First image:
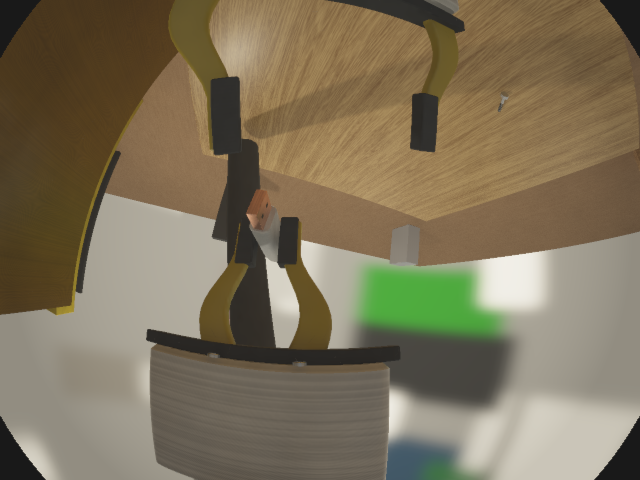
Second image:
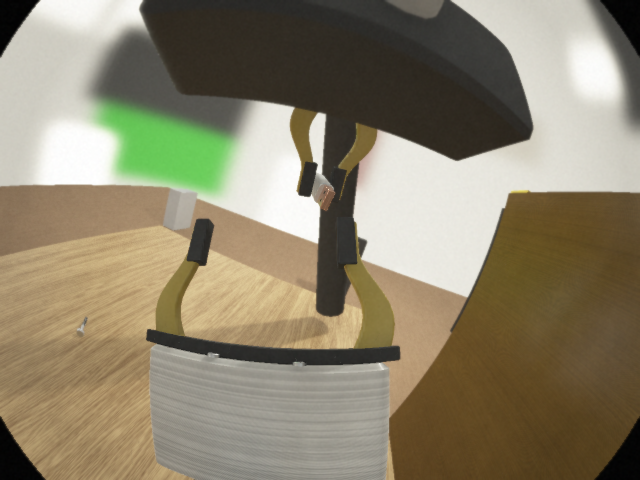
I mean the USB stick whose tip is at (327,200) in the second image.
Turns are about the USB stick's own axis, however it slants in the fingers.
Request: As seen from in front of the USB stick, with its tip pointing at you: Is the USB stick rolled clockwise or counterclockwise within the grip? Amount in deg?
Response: 12.3° clockwise

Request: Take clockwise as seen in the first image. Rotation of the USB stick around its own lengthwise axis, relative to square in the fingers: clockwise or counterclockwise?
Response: clockwise

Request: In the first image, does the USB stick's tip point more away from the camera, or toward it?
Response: toward
